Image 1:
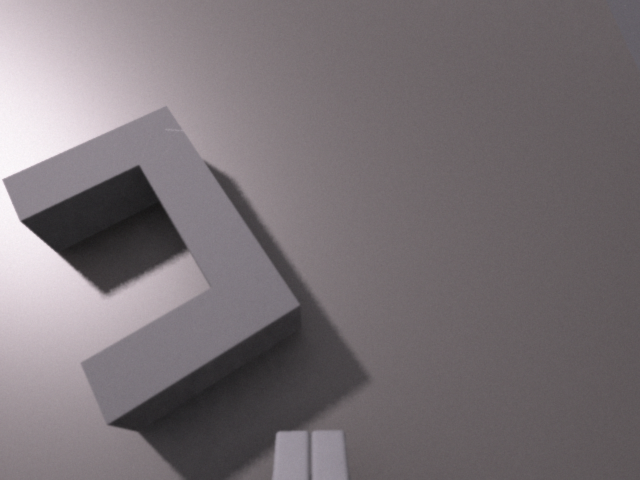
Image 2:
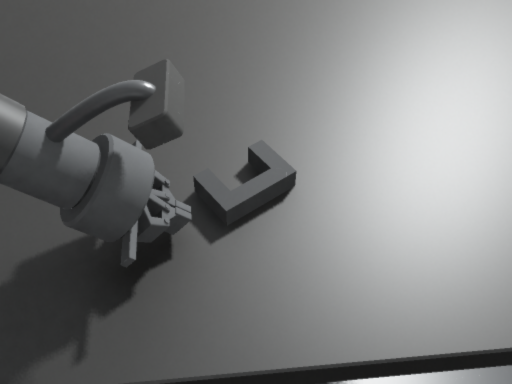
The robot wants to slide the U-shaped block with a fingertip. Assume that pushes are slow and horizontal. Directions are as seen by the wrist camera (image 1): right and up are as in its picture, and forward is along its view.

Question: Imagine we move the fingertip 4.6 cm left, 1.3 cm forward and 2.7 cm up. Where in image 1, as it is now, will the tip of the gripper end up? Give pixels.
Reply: (131, 344)

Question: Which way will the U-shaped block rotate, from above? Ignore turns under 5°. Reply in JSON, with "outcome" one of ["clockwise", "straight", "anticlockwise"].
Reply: {"outcome": "clockwise"}
